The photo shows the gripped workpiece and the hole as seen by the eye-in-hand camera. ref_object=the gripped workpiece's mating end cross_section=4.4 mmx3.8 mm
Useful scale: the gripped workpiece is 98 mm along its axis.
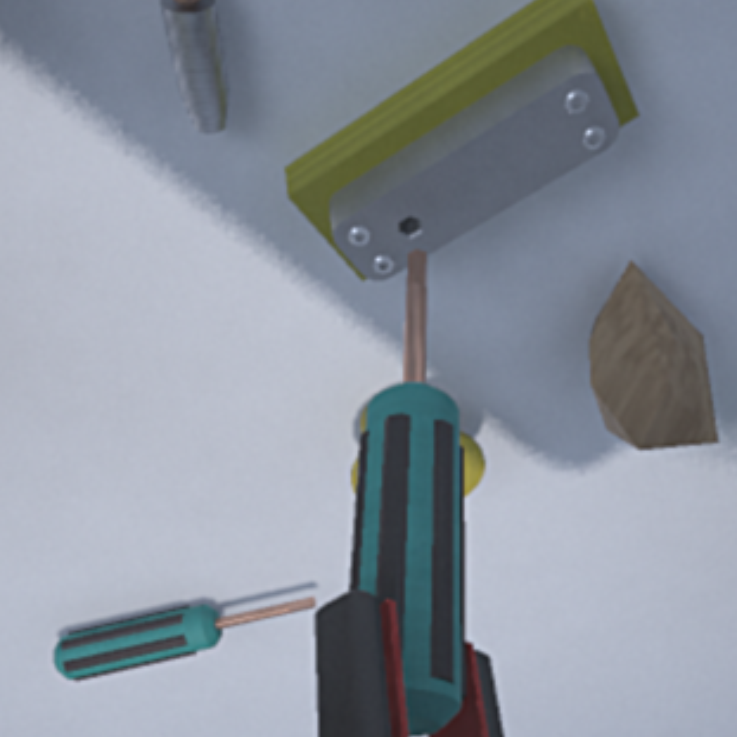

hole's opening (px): (410, 227)
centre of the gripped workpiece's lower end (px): (417, 255)
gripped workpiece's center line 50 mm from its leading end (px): (411, 455)
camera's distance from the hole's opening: 18.6 cm
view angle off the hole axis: 37°
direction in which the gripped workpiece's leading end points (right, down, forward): [0.00, -0.86, 0.52]
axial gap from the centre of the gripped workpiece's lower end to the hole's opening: 0.7 cm
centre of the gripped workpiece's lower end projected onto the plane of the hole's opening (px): (413, 235)
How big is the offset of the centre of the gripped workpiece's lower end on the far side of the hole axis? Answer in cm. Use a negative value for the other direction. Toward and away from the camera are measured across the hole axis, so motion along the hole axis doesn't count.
0.2
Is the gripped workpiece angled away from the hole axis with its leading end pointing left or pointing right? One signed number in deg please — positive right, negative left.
11
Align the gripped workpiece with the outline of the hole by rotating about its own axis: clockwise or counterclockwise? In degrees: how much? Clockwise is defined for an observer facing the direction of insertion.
Hard to tell from this view: probably between 15° clockwise and 16° counterclockwise. I'd look again from closer, or from another side.
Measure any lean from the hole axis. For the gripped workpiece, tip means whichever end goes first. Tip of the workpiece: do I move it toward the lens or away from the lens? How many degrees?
Away from the lens, 3°
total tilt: 11°
